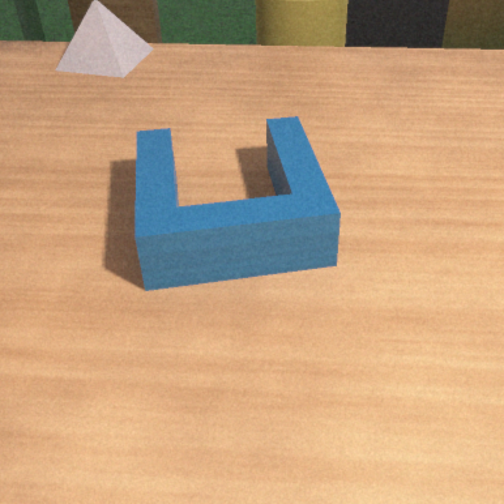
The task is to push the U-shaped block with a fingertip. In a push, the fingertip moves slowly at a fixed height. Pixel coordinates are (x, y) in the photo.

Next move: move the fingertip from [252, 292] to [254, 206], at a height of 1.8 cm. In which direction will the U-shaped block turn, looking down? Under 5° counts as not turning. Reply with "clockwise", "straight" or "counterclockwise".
counterclockwise
